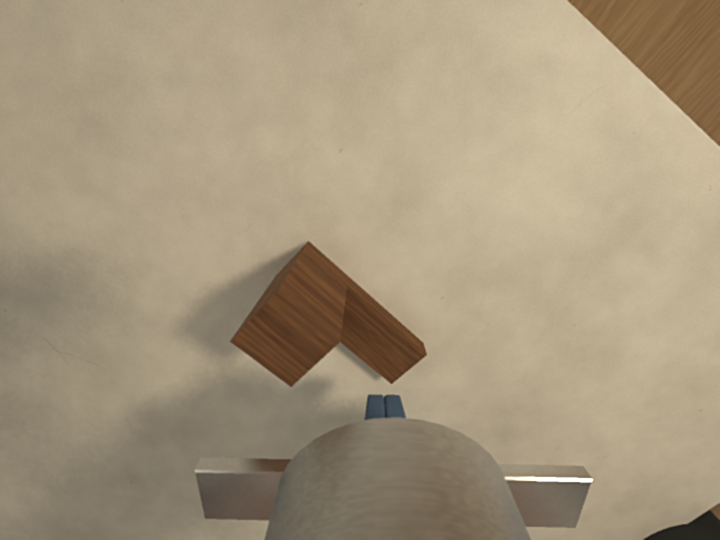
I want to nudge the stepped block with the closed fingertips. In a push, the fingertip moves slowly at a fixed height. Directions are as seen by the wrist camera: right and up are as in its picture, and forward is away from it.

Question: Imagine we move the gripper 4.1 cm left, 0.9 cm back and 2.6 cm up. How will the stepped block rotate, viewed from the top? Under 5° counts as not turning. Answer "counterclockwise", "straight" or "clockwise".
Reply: clockwise
